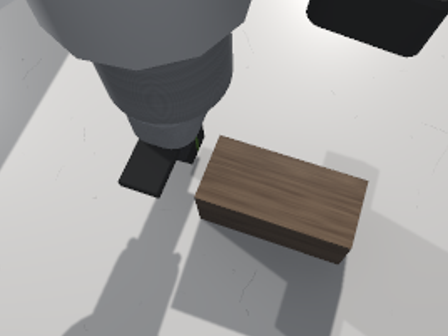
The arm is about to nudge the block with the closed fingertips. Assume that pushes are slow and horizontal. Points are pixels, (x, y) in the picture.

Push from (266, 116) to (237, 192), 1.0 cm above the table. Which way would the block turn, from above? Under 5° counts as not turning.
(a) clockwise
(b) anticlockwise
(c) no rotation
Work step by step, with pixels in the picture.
In the picture, it goes mostly down.
The center of mass is at (279, 200). Projected to the push's height, it's at (279, 205).
The push's line passes left of the center of mass.
Pushing down, left of the center of mass, turns it counterclockwise.
Answer: b
